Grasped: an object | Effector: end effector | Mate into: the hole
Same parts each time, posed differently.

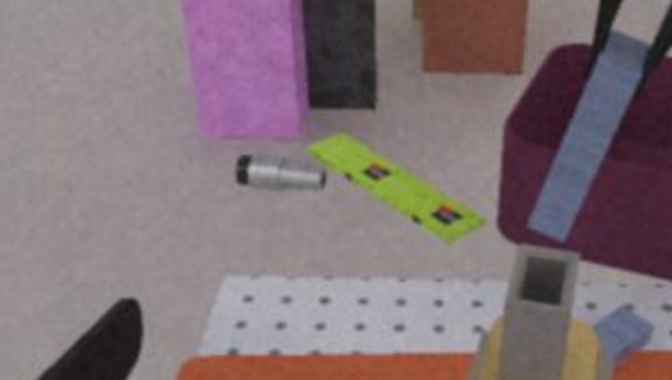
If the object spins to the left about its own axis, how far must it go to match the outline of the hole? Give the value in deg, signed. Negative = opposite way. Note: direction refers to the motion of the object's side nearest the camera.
-5
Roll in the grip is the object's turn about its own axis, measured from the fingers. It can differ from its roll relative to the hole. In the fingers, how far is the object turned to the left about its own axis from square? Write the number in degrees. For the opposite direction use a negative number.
0
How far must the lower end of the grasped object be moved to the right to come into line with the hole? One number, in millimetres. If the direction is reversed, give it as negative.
-0.4
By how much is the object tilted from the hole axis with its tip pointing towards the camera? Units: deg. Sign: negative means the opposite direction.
-1
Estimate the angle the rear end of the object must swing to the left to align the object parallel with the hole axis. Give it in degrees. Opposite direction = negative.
+14
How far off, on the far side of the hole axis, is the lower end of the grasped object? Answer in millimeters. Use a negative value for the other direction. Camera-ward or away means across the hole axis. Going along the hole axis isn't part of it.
+5.4
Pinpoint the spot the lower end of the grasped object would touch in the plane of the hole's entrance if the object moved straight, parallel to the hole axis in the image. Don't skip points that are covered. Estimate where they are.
[546, 265]

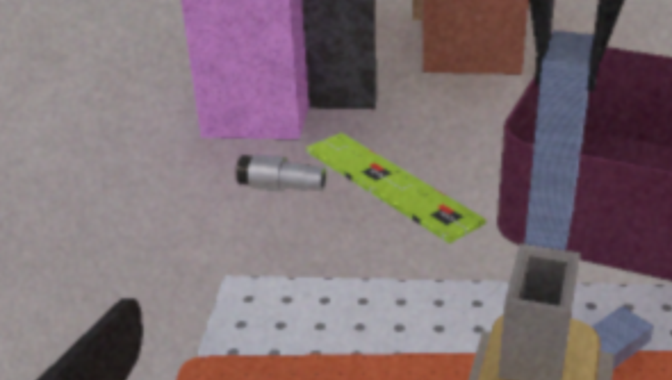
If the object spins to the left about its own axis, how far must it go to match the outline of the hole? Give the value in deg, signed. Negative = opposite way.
0
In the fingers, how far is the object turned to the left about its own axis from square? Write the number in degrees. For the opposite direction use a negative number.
0
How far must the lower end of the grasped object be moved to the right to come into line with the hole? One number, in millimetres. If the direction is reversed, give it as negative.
0.0
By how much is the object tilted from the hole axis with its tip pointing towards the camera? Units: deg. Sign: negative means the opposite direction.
0
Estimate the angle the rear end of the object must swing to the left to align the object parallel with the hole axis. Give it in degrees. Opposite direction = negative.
0
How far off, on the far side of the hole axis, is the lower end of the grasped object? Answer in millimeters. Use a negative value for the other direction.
0.0
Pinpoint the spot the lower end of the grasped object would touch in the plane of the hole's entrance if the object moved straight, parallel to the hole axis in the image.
[543, 276]

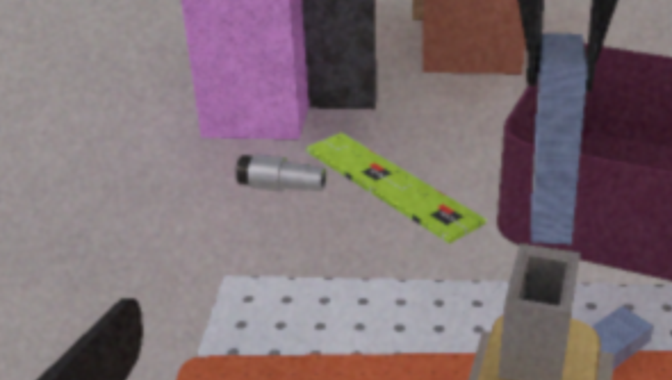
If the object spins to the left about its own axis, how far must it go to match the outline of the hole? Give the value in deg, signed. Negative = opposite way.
+8
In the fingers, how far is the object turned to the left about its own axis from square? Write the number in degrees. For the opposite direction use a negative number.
-8
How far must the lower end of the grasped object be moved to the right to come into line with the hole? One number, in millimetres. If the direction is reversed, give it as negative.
-0.3
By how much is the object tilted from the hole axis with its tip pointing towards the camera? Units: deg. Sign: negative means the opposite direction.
-1
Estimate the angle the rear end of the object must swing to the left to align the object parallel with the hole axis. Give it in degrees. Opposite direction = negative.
-2
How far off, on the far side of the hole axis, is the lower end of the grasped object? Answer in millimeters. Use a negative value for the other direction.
+6.8
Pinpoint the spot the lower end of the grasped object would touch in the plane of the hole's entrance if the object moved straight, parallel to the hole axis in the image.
[546, 262]

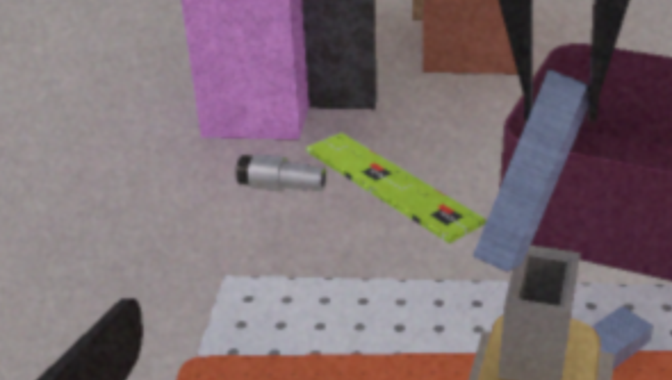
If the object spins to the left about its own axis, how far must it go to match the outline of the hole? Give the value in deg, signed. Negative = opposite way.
-9
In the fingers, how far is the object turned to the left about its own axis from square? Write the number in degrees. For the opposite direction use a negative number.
+8
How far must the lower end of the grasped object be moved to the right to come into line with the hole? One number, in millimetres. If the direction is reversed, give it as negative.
+13.8
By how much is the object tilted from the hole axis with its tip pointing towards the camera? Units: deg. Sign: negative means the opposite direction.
+28
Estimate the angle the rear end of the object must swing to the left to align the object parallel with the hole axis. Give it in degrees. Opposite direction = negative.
+17
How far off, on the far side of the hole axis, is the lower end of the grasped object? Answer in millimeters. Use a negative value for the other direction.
-6.3
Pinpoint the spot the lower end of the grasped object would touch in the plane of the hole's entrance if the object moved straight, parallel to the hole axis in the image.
[495, 284]

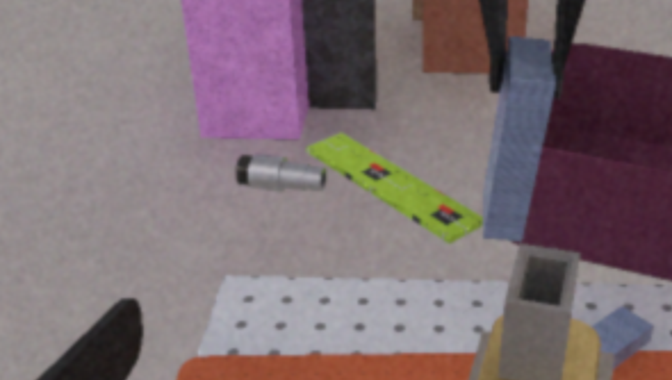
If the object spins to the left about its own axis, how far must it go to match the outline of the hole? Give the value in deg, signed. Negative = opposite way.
+11
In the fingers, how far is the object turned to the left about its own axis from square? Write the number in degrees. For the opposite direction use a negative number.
-11
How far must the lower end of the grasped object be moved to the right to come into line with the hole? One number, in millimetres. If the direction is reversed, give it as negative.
+14.1
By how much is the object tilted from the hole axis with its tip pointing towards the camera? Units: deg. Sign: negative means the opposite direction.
-8
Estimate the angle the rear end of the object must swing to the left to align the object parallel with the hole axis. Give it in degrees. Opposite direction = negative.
+5
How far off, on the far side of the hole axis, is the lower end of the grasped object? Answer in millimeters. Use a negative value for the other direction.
+8.0
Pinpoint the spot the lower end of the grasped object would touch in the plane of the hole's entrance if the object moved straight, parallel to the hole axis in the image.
[498, 255]

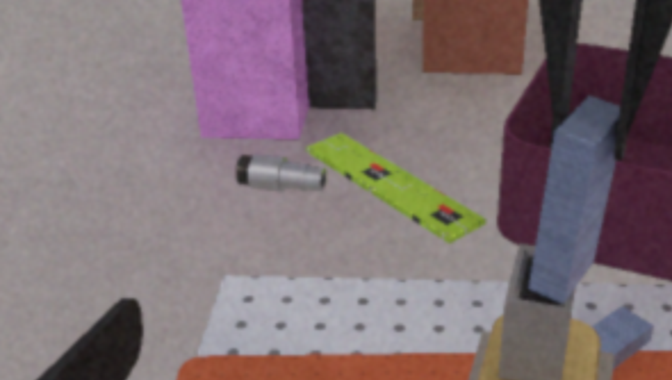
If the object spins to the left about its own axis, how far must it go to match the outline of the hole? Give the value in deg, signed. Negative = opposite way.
-18
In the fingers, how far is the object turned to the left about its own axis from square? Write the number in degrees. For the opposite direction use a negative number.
+13
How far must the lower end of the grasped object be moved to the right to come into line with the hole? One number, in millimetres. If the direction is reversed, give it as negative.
-5.1
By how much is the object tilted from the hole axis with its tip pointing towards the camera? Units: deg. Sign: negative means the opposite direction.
-4
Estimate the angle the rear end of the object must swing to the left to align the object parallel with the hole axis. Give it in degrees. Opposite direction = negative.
+3
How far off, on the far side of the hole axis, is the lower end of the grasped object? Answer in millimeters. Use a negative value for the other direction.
-0.4
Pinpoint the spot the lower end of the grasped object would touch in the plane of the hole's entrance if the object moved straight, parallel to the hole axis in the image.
[560, 279]

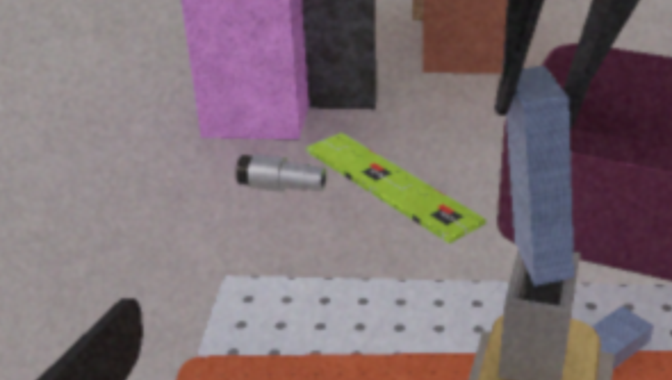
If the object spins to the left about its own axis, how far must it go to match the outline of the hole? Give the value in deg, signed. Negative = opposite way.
+23
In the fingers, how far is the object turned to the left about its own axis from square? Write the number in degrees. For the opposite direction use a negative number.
-10
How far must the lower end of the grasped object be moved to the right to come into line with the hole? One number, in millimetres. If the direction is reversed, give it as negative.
+0.5
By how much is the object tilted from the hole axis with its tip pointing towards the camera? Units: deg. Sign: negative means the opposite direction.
0
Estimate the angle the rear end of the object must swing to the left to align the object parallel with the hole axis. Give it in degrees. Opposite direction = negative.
-8
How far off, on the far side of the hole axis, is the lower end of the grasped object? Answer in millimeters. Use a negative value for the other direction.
-6.2
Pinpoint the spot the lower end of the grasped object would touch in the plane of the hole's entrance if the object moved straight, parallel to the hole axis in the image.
[540, 289]

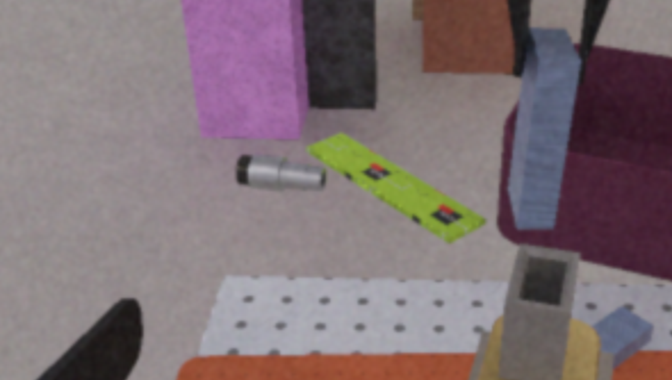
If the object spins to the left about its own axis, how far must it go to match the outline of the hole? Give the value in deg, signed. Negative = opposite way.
+16
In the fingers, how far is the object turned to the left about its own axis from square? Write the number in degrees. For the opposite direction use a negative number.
-16
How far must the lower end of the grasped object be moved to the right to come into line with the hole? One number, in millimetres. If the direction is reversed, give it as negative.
+6.2
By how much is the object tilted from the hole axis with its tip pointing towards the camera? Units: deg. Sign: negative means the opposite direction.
0
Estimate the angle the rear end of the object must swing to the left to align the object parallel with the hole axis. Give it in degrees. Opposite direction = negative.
+2
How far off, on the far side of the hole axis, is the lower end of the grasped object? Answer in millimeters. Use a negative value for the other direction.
+17.8
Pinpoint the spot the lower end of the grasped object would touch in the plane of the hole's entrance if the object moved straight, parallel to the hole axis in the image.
[527, 239]
